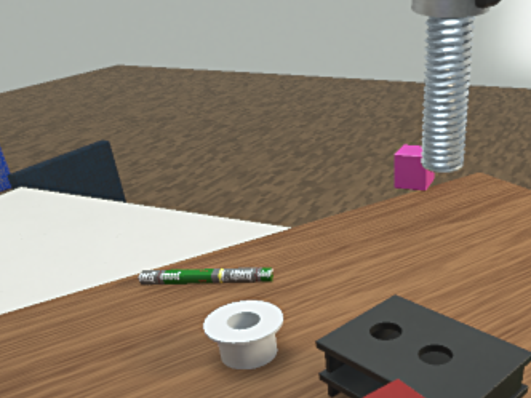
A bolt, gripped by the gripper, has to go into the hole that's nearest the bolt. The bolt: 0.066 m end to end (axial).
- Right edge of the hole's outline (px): [453, 355]
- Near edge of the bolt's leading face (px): [441, 173]
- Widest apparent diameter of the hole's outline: 35 px
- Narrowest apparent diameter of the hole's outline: 20 px
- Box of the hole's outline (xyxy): [417, 344, 453, 364]
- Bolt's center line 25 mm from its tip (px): [446, 95]
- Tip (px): [442, 164]
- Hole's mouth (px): [435, 354]
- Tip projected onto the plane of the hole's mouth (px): [433, 360]

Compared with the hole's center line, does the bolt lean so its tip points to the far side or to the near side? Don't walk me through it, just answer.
Far side

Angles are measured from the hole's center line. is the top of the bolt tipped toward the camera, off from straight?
yes
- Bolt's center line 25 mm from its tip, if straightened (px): [445, 93]

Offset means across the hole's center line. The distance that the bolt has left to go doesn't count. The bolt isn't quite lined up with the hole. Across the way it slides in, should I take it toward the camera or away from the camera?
away
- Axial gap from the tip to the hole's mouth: 91 mm
